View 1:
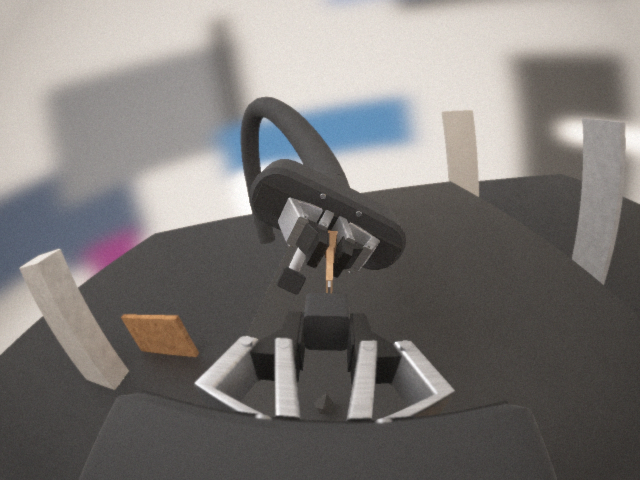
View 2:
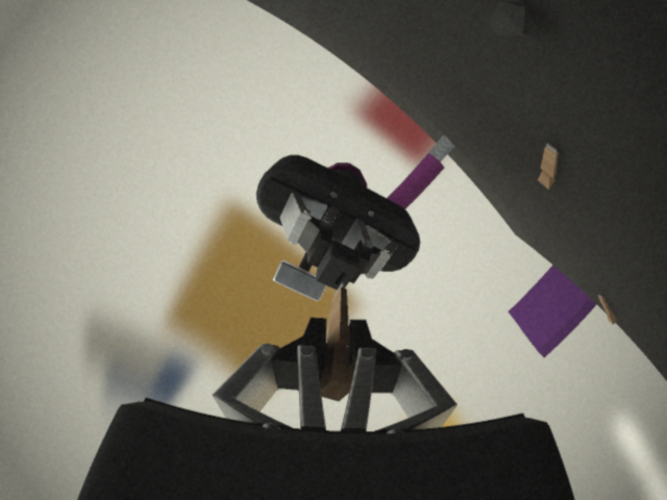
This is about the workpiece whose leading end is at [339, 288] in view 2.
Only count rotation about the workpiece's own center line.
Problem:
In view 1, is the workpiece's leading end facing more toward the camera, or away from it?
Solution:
toward
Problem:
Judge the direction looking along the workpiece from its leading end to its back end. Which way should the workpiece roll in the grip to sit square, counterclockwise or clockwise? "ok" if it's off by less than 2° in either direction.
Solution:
clockwise
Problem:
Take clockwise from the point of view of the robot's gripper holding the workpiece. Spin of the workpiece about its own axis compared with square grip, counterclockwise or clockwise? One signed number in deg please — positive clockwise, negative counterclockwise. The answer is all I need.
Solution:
26
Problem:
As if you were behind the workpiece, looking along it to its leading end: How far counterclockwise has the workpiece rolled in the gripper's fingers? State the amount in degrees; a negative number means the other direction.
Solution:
-26
